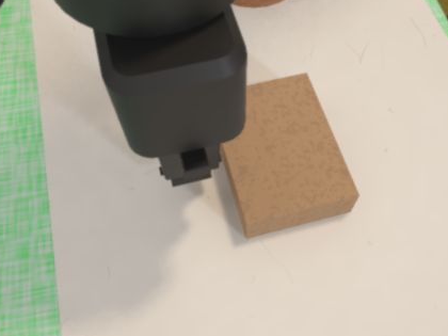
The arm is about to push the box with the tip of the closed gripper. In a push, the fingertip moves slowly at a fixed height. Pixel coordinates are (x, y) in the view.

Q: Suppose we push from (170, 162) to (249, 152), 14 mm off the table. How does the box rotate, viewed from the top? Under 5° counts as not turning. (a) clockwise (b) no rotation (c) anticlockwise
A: b
